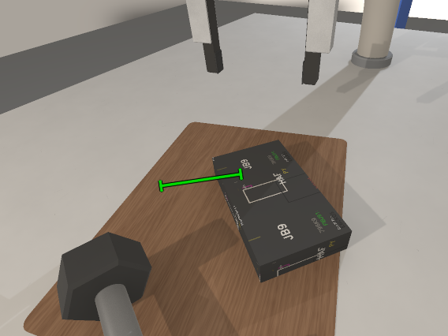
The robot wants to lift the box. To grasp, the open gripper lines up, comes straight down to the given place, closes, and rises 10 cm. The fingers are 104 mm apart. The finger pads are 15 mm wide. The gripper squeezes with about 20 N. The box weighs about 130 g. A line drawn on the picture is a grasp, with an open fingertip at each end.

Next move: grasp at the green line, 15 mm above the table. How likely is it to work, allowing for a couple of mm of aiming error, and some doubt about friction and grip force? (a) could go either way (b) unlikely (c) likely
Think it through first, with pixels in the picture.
Open fingertips: (160, 185) and (240, 174)
Way in: a finger hits the box at (249, 160).
Answer: b
